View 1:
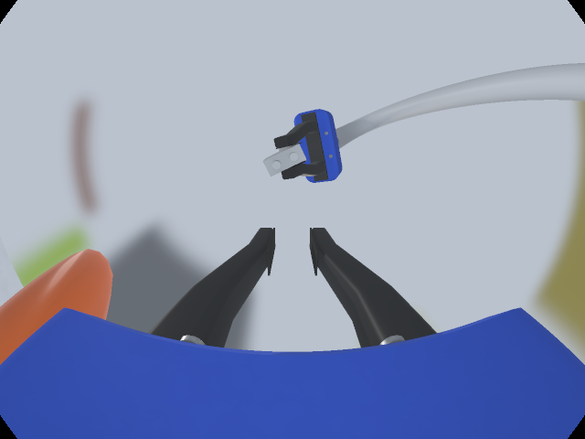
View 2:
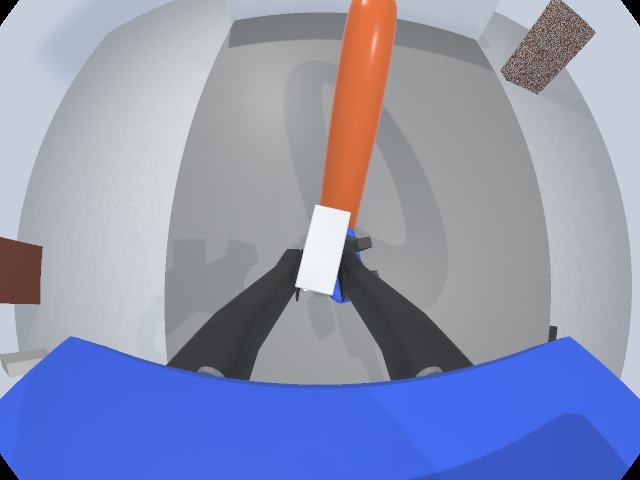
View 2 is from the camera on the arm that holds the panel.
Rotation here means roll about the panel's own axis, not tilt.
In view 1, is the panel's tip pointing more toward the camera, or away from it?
Toward

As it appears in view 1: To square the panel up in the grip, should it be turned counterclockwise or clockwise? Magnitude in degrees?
13° clockwise

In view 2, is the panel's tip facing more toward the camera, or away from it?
Away

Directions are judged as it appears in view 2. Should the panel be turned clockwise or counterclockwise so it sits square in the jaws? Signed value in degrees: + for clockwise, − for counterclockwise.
-13

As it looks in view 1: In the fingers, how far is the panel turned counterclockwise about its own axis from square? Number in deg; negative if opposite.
13
